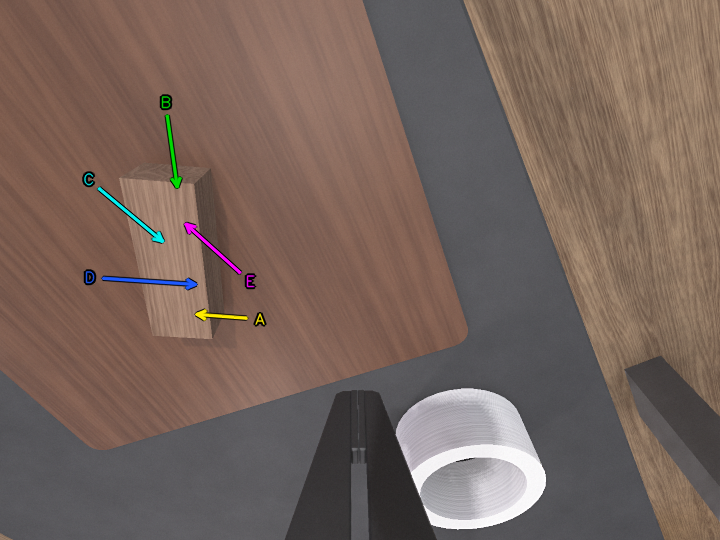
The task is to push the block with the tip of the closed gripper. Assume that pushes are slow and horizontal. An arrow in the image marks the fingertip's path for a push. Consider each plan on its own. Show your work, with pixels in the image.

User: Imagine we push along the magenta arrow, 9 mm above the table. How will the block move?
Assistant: Center of mass: [180, 256]
Path: [239, 272] to [186, 224]
Looking along the push, its line passes 15 mm right of the center of mass.
Pushing on the right turns it counterclockwise.
Answer: It slides, and turns counterclockwise by about 20° (seen from above).

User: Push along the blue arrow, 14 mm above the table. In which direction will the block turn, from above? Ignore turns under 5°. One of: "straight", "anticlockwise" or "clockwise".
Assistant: Center of mass: [180, 256]
Path: [103, 278] to [195, 284]
Looking along the push, its line passes 18 mm right of the center of mass.
Pushing on the right turns it counterclockwise.
Answer: anticlockwise
